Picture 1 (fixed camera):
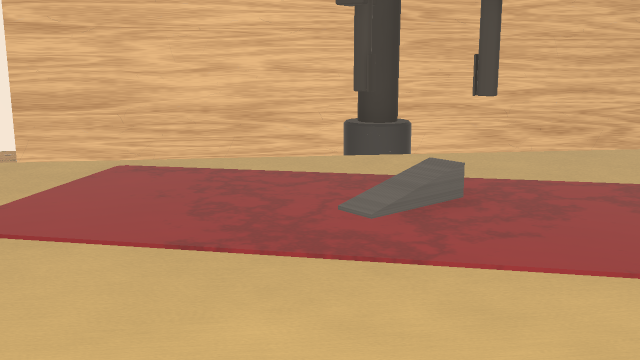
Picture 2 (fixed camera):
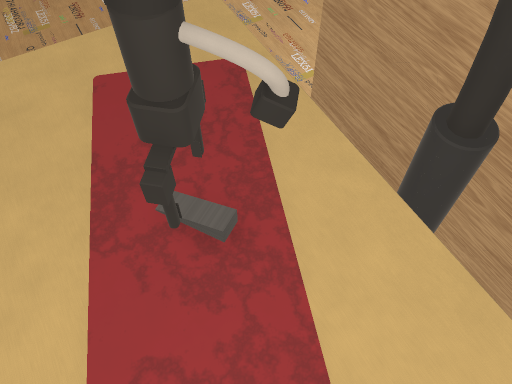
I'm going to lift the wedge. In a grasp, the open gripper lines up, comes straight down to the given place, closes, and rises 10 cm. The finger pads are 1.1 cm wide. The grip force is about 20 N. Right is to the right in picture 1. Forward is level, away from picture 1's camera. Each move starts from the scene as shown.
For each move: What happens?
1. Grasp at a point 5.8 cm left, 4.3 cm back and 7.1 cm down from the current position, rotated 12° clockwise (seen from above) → The fingers miss it, and close on air.
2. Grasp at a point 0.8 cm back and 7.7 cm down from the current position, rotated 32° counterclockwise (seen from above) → A finger hits the wedge on the way in.
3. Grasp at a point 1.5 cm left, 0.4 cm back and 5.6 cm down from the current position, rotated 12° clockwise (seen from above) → The fingers miss it, and close on air.
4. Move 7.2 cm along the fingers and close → It's held firmly, and lifts cleanly.
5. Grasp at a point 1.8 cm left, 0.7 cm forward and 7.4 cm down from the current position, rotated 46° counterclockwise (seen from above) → A finger hits the wedge on the way in.
